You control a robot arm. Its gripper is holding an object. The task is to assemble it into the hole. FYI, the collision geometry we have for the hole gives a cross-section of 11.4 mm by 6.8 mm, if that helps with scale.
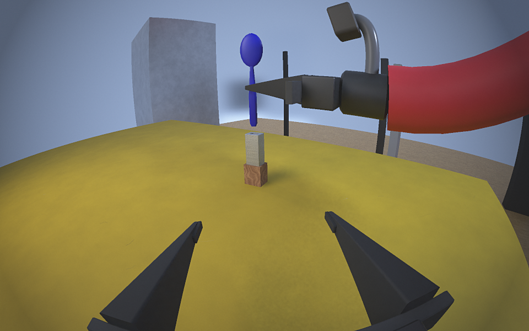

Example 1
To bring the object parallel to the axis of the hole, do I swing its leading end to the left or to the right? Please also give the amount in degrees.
0.0 deg
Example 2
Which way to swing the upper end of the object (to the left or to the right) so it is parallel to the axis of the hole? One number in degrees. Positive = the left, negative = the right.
0.0
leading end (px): [253, 126]
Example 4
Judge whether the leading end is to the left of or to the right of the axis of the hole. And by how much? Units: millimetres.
0.5 mm left
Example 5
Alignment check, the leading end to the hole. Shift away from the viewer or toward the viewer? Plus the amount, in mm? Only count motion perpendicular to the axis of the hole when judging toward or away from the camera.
Hard to tell from this view: probably between 8.0 mm toward and 18.0 mm away. I'd look again from closer, or from another side.
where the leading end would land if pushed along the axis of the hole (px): [254, 133]
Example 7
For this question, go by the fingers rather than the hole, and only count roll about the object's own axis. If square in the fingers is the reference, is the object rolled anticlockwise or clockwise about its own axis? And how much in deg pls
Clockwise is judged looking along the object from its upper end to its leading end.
Hard to tell from this view: probably between 4.0 deg clockwise and 56.0 deg anticlockwise. A closer look or another angle would help.
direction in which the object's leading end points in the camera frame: [0.03, 0.92, 0.40]
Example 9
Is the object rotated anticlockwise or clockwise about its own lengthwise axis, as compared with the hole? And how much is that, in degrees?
Unclear from this view: probably between 15.0 deg clockwise and 45.0 deg anticlockwise. A closer look or another angle would help.
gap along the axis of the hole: 9.2 mm
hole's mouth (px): [254, 133]
